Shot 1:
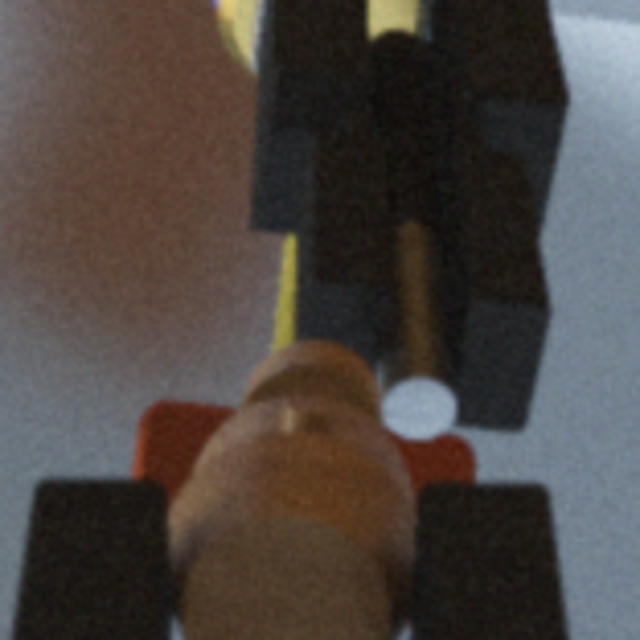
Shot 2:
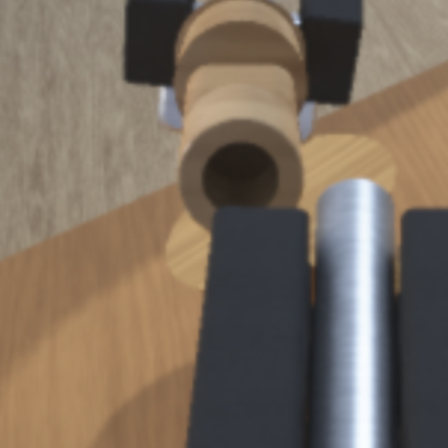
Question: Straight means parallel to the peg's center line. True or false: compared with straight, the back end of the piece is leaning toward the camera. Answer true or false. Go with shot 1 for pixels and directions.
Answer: true
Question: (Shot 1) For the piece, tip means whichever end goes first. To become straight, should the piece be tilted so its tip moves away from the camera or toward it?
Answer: It should be tilted so its tip moves toward the camera.
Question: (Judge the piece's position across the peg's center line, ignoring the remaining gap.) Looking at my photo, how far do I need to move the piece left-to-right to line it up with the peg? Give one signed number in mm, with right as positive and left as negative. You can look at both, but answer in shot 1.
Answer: +11.9 mm
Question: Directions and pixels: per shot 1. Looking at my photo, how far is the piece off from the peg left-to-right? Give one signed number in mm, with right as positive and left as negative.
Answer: -11.9 mm
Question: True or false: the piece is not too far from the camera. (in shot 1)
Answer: True
